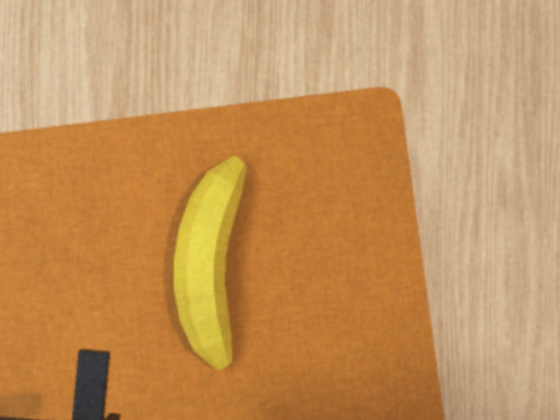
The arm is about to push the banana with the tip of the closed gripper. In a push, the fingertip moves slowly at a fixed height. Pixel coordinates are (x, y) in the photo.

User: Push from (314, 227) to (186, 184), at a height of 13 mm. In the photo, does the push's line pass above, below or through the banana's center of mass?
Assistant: Above it

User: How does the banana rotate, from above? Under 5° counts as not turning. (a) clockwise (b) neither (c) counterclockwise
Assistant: c
